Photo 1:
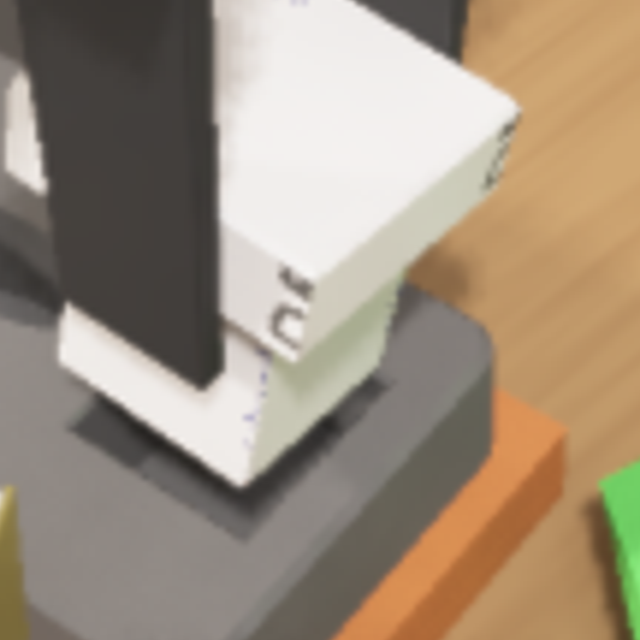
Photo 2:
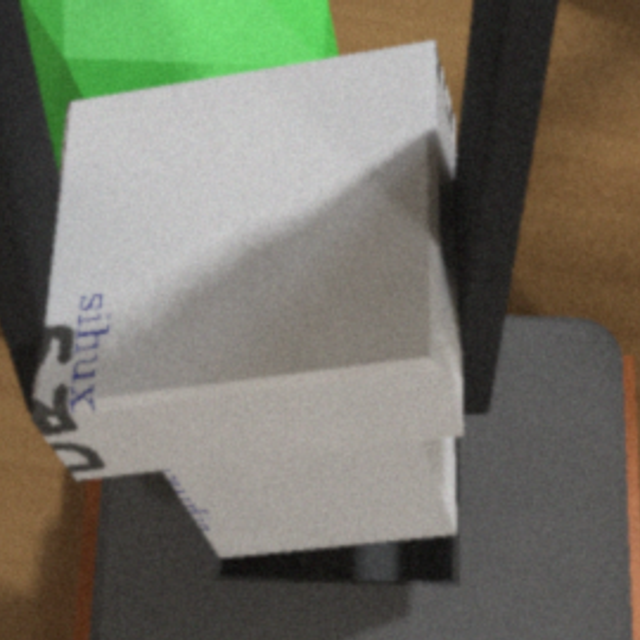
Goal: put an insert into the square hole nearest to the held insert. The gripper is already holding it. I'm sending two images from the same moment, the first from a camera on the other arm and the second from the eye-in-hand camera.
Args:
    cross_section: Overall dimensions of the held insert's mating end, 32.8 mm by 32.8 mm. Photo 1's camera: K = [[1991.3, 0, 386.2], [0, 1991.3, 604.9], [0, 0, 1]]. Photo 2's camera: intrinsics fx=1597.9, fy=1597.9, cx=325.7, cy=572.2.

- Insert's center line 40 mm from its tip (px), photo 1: [265, 147]
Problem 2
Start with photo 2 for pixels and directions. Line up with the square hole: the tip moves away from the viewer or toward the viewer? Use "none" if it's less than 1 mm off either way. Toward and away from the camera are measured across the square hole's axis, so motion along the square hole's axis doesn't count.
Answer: none
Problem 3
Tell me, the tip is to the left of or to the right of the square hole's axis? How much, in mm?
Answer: Left, 0.2 mm
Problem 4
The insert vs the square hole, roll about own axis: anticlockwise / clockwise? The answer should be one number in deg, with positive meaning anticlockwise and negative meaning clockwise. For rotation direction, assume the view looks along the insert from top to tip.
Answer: 2
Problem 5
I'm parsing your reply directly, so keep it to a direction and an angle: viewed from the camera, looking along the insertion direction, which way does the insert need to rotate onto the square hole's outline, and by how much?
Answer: clockwise 2°
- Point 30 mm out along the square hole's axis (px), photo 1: [204, 271]
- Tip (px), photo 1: [222, 362]
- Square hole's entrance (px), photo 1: [229, 403]
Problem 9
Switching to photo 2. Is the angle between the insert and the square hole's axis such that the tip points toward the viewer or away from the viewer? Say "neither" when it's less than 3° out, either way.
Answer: Toward
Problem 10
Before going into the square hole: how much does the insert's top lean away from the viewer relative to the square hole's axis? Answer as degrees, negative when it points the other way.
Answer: 8
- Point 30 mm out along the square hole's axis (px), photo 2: [339, 377]
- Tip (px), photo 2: [337, 442]
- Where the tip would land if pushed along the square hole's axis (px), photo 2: [337, 469]
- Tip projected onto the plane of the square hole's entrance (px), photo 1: [229, 402]
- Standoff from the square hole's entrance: 9.7 mm
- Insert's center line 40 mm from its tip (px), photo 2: [259, 269]
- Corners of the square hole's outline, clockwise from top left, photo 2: [229, 363], [453, 368], [453, 579], [218, 574]
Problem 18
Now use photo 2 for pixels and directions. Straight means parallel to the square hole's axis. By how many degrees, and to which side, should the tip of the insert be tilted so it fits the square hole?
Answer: 14° to the left
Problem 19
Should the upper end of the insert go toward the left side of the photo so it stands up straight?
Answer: No
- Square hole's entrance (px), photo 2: [338, 468]
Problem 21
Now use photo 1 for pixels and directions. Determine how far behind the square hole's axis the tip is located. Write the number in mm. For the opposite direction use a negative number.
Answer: 0.1
